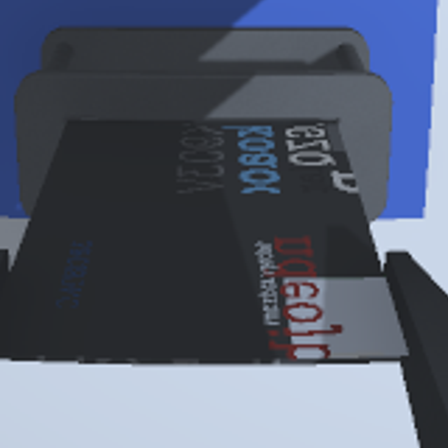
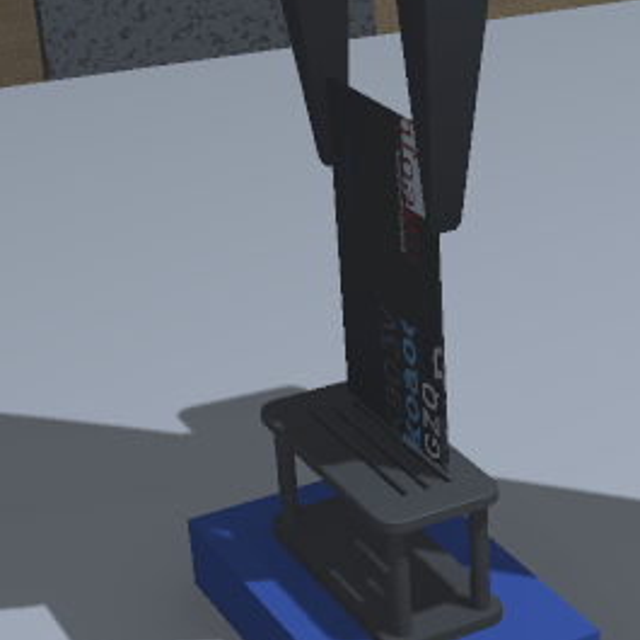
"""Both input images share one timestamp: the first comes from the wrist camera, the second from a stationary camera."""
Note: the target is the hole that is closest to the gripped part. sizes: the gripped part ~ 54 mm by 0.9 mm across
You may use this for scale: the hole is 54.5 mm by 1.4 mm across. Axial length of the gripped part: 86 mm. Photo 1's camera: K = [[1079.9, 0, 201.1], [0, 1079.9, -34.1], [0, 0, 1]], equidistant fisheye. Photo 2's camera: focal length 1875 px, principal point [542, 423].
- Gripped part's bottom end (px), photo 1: [201, 127]
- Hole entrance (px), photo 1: [201, 123]
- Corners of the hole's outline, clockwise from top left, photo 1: [70, 118], [332, 119], [332, 125], [70, 125]
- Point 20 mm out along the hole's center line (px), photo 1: [200, 160]
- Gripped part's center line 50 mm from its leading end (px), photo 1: [197, 238]
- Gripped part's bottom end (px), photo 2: [396, 430]
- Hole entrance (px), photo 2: [397, 437]
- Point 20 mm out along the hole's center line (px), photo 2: [393, 366]
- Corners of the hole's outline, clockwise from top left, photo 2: [349, 399], [353, 398], [449, 478], [444, 480]
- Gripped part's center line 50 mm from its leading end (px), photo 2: [386, 246]
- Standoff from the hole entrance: 2 mm
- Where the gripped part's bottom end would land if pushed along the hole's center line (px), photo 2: [397, 437]
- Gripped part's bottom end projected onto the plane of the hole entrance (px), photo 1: [201, 123]
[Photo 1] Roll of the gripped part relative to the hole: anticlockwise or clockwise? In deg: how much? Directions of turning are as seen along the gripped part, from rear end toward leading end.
0°
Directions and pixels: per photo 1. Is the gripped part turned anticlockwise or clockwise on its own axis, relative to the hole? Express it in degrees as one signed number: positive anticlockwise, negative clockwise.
0
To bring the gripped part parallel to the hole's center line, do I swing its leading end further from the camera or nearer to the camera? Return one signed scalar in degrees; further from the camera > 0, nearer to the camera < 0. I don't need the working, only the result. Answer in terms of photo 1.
0
